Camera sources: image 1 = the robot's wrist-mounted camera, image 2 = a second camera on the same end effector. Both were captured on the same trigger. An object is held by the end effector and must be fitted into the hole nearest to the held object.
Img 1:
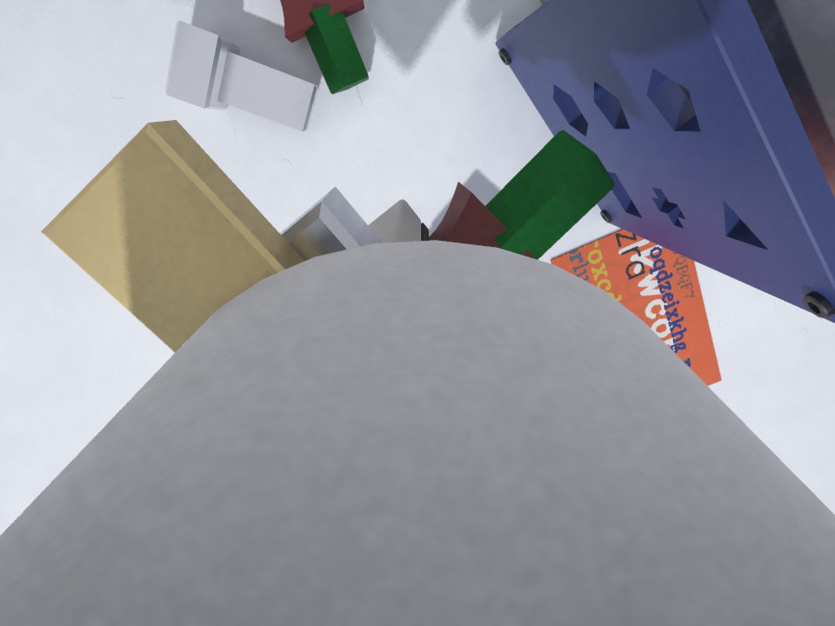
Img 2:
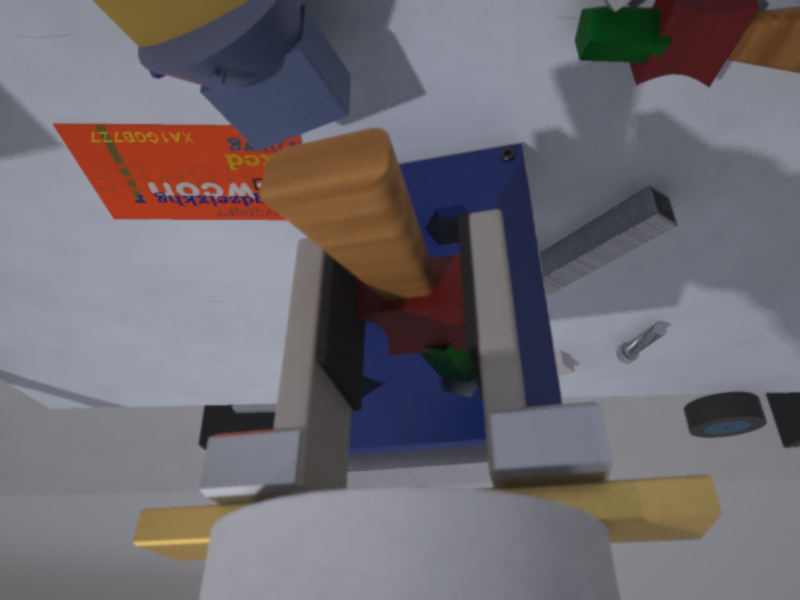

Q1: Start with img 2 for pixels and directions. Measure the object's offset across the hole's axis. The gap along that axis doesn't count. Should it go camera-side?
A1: No.
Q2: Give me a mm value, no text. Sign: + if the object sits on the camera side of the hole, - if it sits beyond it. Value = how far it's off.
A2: 4.0
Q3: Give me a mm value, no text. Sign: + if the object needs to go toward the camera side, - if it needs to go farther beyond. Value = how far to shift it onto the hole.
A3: -4.0
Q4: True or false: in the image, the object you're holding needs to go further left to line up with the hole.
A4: True
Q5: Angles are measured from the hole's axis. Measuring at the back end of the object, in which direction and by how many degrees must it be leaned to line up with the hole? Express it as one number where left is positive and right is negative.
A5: -8°
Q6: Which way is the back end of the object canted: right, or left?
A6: It's canted left.
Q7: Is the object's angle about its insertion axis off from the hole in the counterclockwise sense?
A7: No.
